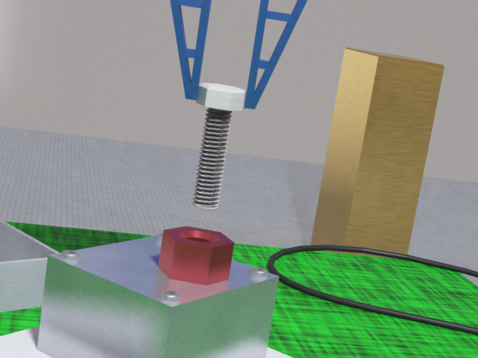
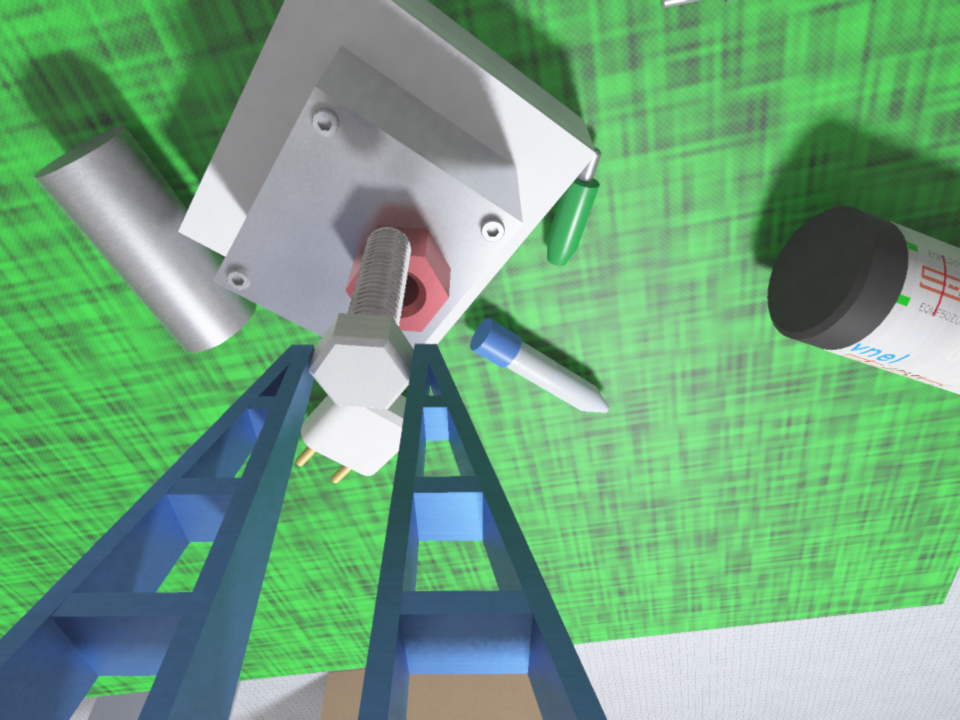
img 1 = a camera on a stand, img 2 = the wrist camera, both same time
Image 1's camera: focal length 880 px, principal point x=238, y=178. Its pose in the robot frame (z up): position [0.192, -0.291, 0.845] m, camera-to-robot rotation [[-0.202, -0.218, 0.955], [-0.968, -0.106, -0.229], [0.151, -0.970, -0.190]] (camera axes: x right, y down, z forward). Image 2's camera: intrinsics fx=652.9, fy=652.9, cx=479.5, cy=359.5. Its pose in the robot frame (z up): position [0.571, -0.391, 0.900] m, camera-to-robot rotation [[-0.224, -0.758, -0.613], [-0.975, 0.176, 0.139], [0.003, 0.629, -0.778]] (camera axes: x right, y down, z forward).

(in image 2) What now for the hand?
Move the gripped object 4.0 mm to the right and 17.0 mm away from the viewer. Then guide it straight in.

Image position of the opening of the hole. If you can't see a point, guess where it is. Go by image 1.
x=198, y=236

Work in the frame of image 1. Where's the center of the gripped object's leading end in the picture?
x=205, y=206

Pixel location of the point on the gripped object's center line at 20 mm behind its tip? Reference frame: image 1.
x=212, y=154

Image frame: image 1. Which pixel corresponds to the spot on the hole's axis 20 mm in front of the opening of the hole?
x=206, y=181

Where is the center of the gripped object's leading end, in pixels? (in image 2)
x=388, y=245

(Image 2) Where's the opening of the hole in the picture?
x=397, y=294

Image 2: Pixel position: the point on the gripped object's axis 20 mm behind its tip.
x=378, y=295

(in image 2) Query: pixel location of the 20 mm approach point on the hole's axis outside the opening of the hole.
x=388, y=343

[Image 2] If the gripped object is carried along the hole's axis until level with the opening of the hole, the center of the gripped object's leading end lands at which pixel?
x=392, y=230

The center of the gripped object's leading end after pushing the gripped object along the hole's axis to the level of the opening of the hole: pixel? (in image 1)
x=202, y=224

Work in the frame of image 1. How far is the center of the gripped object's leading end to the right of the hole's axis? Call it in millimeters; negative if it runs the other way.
0.7

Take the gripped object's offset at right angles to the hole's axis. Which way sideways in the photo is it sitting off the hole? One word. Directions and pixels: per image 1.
right

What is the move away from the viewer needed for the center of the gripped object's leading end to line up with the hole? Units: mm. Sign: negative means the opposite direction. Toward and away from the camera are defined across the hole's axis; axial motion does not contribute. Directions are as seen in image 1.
-17.4
